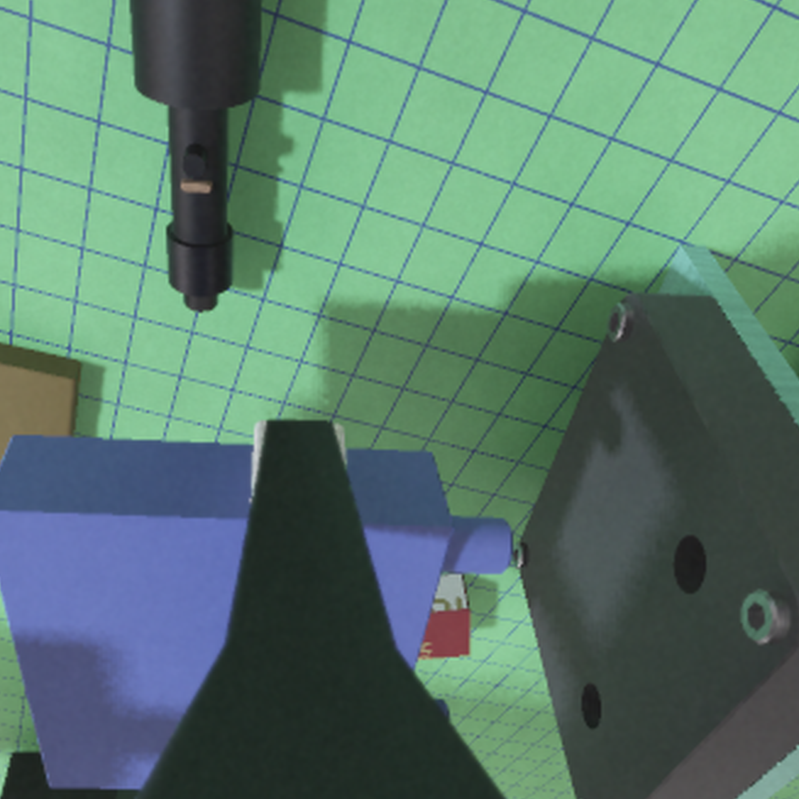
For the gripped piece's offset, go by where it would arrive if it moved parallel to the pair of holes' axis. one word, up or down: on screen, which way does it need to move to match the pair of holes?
up

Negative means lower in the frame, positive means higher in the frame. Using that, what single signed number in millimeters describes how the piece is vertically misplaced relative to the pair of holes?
-1 mm

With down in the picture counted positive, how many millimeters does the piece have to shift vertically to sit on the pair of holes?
-1 mm

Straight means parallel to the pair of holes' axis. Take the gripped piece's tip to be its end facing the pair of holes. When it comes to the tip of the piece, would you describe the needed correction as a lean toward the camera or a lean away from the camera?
Toward

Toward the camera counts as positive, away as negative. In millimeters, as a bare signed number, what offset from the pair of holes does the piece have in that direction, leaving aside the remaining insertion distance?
5
